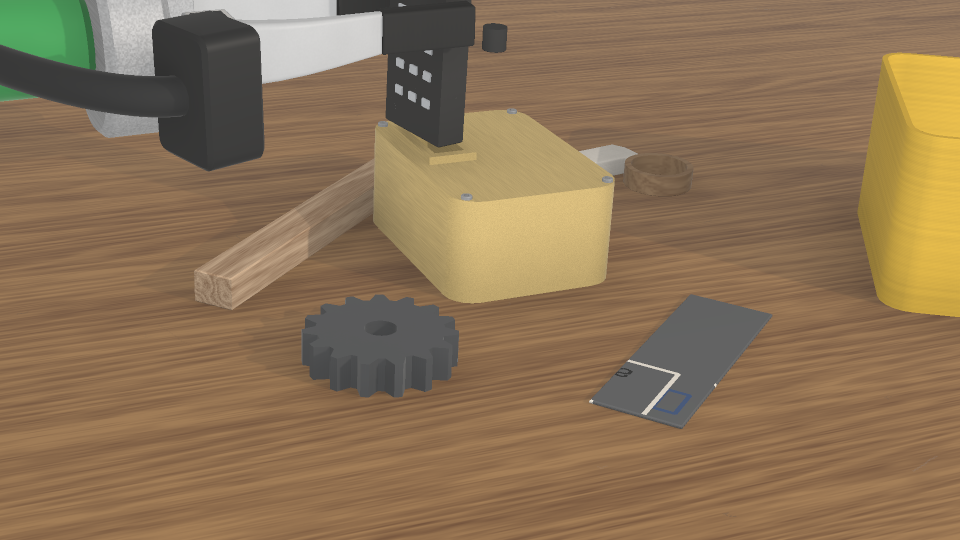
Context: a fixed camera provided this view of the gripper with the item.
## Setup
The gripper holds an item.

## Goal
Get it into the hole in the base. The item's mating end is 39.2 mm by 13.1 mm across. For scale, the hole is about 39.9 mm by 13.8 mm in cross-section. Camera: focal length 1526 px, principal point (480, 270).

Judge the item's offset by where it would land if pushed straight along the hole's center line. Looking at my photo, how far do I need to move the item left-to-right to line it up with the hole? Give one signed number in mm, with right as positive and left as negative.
+3.6 mm
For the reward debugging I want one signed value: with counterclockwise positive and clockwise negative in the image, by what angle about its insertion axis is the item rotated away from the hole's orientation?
13°
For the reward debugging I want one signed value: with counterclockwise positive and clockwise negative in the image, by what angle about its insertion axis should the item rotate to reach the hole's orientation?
-13°
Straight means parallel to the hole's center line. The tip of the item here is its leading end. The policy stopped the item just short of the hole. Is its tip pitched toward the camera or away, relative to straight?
Its tip is pitched away from the camera.
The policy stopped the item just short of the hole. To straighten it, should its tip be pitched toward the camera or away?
Its tip should be pitched toward the camera.
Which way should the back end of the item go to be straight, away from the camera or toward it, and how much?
Away from the camera, 2 degrees.
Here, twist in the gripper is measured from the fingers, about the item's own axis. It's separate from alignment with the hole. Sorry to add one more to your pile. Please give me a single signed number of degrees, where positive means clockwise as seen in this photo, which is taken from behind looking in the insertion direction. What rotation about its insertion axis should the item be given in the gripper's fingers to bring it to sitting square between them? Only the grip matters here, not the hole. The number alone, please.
13
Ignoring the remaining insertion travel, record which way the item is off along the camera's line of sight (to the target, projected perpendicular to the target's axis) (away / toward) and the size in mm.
Toward, 5.2 mm
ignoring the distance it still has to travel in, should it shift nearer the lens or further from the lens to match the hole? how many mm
further from the lens, 5.2 mm
